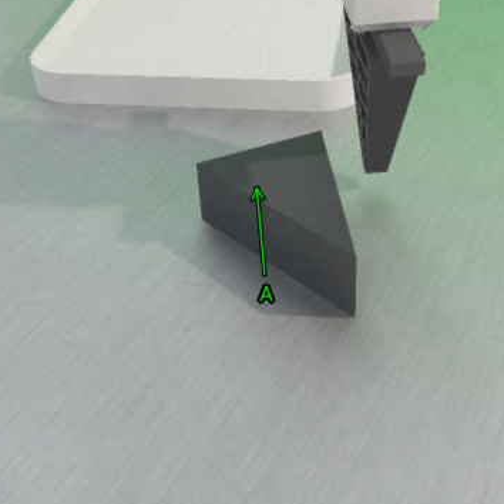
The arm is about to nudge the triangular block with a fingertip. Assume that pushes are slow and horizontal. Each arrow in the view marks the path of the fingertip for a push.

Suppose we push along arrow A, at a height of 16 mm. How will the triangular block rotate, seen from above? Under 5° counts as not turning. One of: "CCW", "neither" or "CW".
CW
